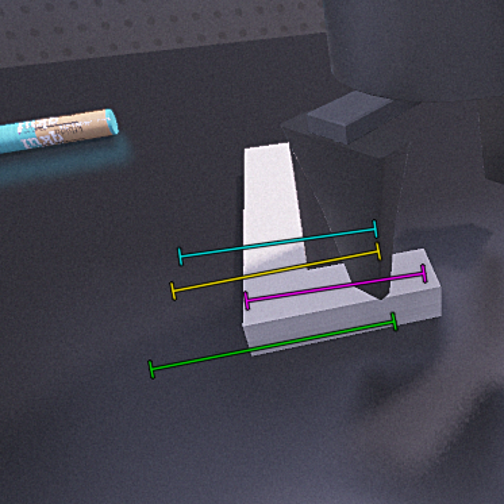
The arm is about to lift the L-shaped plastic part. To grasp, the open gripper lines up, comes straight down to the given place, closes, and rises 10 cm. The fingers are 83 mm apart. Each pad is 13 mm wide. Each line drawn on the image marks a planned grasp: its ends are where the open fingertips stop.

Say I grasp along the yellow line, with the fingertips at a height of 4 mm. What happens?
It's held firmly, and lifts cleanly.
